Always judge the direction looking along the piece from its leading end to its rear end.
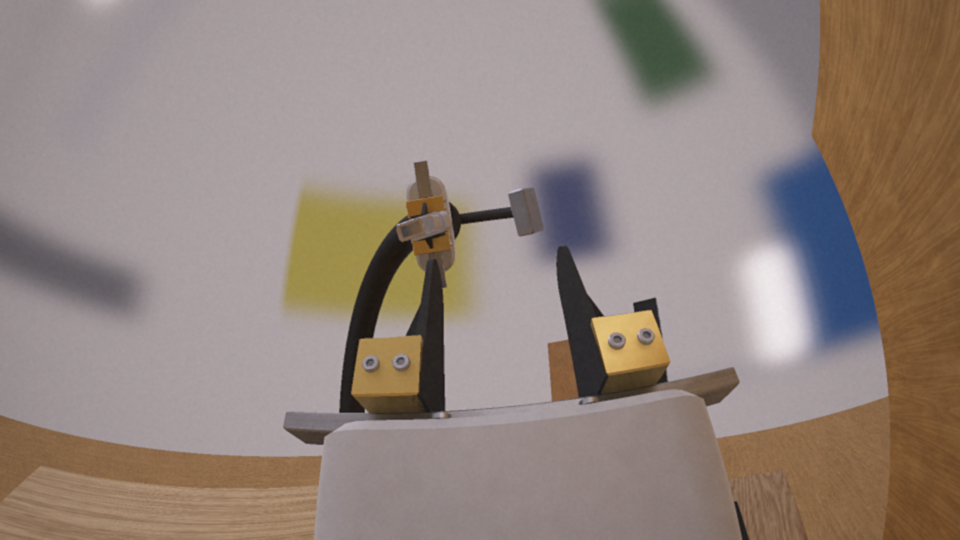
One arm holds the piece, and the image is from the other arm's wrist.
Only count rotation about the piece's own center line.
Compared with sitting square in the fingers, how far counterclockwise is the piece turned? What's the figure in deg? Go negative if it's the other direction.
9.3
